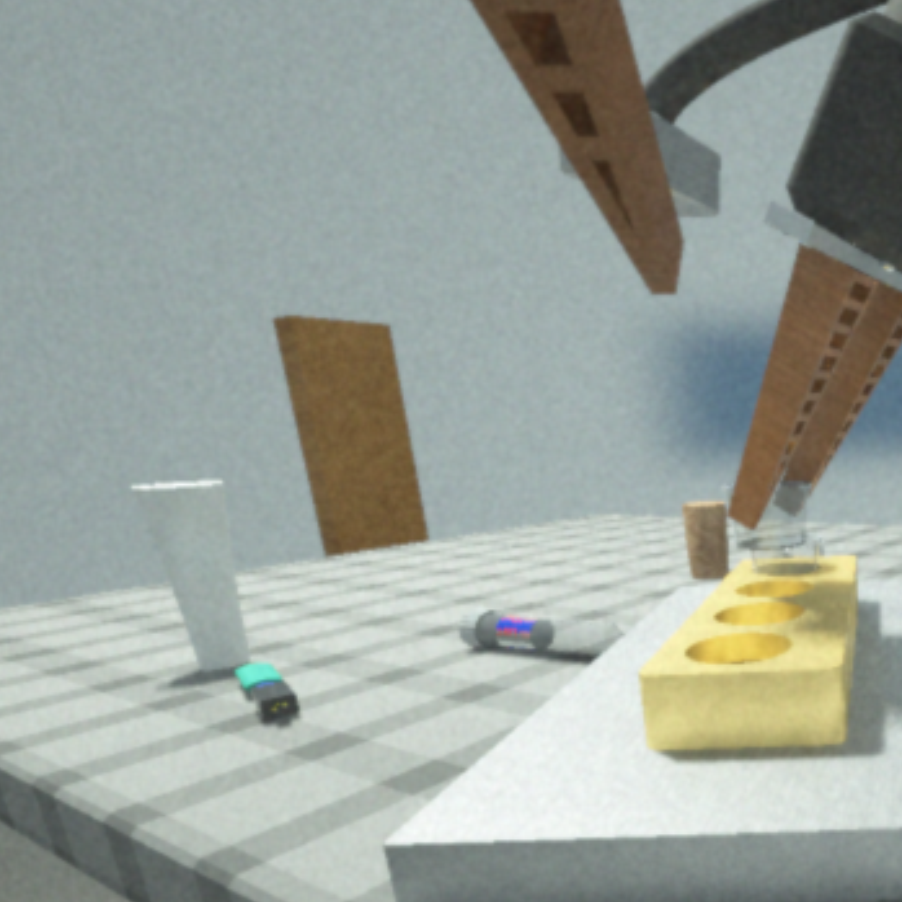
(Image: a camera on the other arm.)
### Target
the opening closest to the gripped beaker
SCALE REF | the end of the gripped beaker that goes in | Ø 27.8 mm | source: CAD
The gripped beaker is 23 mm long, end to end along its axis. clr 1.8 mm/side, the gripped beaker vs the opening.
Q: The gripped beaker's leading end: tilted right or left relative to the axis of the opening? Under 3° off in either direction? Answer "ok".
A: ok
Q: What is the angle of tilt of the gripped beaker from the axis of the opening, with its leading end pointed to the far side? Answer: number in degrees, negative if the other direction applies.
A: 0
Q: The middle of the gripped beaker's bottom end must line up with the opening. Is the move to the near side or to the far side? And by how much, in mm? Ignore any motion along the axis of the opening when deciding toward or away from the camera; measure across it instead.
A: Can't tell exactly from this view: probably between 17.0 mm to the near side and 3.0 mm to the far side. I'd look again from closer, or from another side.
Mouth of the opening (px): [774, 588]
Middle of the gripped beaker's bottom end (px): [771, 543]
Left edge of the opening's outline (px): [734, 590]
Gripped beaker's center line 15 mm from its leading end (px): [768, 505]
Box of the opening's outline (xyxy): [734, 579, 813, 597]
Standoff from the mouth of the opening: 17.8 mm
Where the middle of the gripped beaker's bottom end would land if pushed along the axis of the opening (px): [774, 588]
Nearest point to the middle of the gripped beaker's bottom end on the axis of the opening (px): [771, 543]
